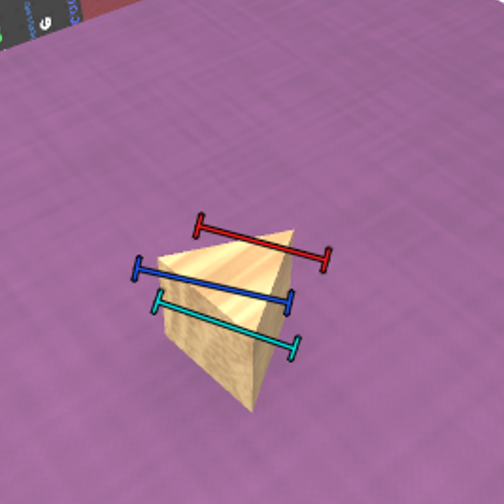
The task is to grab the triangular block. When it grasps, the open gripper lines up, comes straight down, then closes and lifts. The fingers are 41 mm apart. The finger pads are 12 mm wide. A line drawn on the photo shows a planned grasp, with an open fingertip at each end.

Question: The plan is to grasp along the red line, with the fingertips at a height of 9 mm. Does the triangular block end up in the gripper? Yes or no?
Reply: No
